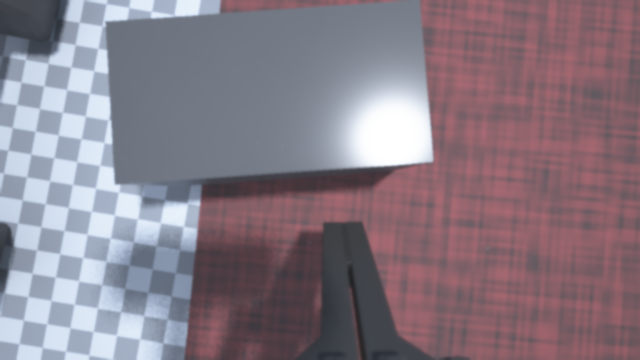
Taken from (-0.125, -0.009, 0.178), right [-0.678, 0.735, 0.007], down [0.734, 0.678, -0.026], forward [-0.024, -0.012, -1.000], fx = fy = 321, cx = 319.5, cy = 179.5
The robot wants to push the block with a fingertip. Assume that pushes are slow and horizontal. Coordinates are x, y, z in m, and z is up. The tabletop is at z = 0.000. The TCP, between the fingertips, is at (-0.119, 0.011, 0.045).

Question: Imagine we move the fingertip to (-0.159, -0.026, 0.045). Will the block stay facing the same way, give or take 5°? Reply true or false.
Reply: false

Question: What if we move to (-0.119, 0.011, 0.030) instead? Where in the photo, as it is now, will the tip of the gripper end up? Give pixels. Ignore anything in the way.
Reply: (340, 228)

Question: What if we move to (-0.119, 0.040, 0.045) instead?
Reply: (395, 281)

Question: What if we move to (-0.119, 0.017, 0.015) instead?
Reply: (345, 232)

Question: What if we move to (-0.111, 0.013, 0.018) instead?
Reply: (330, 238)

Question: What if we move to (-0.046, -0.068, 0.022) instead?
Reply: (114, 226)

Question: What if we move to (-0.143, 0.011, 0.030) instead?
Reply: (376, 188)
